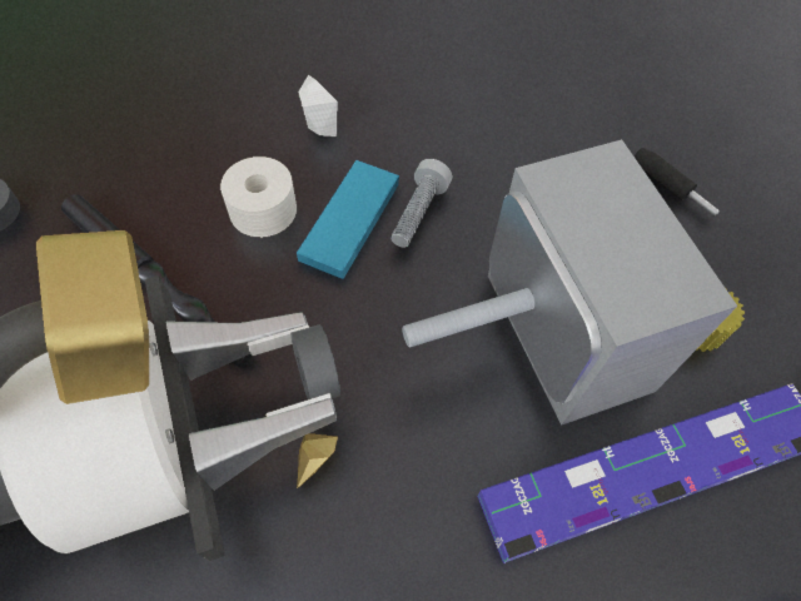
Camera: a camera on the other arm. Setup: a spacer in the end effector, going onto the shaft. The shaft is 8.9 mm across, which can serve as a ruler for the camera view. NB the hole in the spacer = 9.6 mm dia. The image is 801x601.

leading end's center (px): [329, 360]
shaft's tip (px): [405, 336]
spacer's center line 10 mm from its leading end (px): [304, 367]
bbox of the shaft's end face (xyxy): [402, 327, 409, 346]
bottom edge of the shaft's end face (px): [408, 346]
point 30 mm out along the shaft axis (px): [332, 359]
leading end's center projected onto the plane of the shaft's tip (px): [405, 336]
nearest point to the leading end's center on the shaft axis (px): [329, 360]
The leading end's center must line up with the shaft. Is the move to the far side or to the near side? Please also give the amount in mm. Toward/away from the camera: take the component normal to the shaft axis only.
Can't tell exactly from this view: probably between 8.0 mm to the near side and 4.0 mm to the far side. A closer look or another angle would help.
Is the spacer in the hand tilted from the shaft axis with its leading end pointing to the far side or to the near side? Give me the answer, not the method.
far side
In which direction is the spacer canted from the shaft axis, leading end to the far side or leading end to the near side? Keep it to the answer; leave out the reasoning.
far side
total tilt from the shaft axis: 3 degrees
